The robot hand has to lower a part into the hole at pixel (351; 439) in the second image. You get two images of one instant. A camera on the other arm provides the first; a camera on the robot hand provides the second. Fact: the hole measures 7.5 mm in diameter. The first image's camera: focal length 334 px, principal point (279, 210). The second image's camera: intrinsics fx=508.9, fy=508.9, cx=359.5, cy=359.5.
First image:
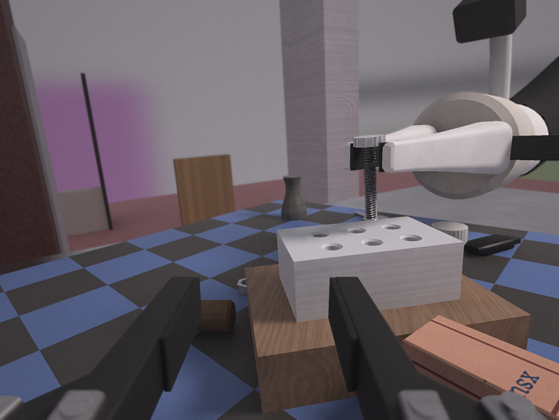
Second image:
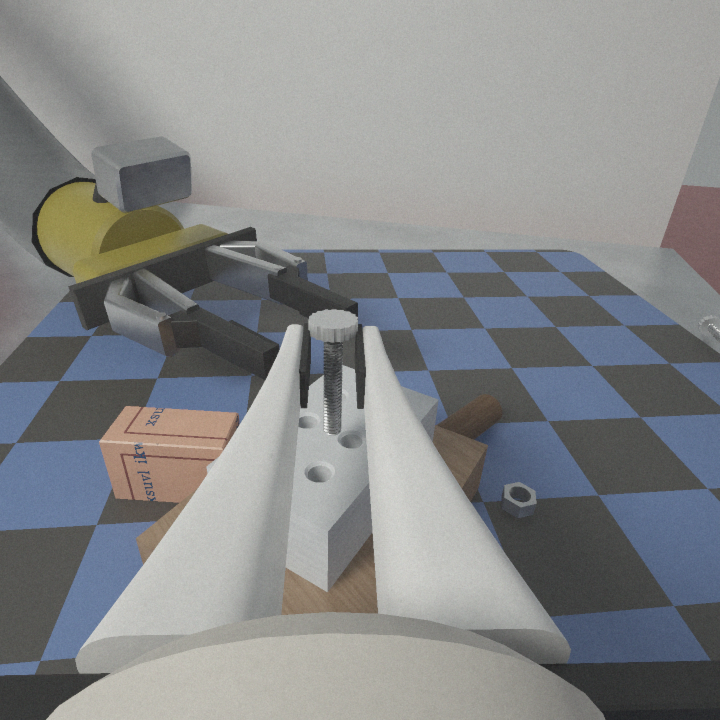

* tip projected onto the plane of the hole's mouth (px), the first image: (371, 231)
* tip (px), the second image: (332, 430)
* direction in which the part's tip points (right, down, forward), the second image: [-0.03, 0.88, 0.47]
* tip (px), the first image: (371, 219)
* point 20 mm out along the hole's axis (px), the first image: (356, 190)
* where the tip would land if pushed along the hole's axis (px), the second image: (332, 445)

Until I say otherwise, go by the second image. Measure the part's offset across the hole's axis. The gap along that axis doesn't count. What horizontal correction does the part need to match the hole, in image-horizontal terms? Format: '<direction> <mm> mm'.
right 6 mm

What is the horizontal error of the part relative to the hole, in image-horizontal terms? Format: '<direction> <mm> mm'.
left 6 mm

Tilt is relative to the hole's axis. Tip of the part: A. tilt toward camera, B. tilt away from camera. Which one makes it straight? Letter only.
B

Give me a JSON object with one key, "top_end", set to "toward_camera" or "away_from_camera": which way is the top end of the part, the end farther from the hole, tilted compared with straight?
{"top_end": "away_from_camera"}
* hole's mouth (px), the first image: (356, 230)
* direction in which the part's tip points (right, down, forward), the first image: [0.10, 0.96, 0.27]

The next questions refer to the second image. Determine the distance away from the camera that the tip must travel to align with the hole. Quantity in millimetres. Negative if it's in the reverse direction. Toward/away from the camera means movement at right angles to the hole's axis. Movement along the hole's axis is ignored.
3

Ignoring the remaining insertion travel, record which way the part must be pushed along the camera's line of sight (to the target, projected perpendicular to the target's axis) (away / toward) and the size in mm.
Away, 3 mm

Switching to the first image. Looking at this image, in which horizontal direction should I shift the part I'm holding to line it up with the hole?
To the left.
